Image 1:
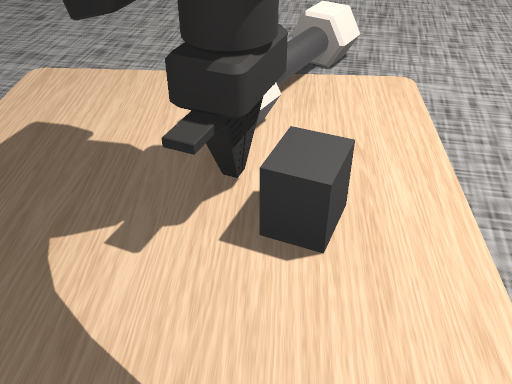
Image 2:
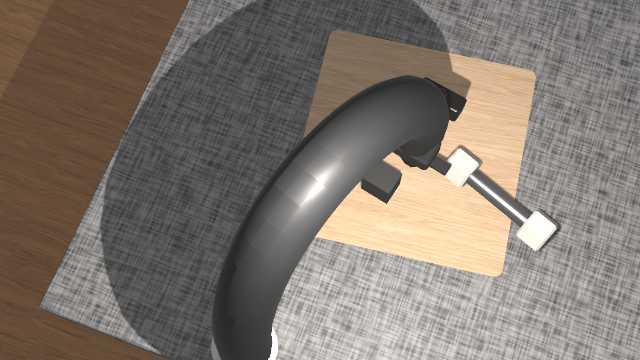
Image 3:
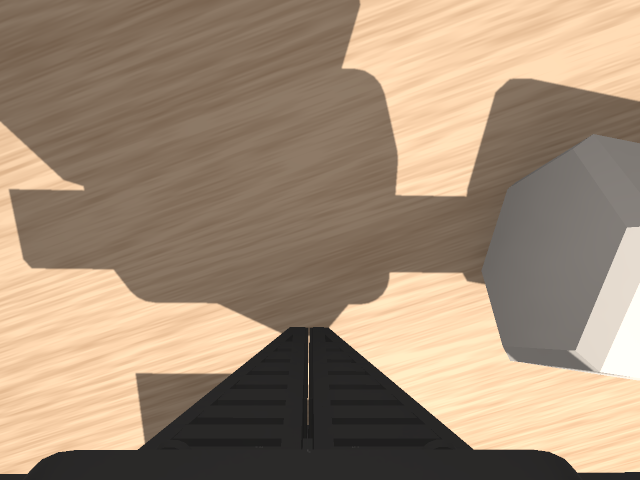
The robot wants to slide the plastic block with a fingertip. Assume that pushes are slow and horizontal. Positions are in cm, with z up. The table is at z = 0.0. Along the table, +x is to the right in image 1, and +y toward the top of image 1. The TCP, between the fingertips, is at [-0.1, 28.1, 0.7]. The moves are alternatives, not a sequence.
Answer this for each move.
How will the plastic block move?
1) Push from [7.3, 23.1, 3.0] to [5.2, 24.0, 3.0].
It slides along with almost no turn.
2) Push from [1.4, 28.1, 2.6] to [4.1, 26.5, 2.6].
It slides, and turns clockwise by about 15° (seen from above).
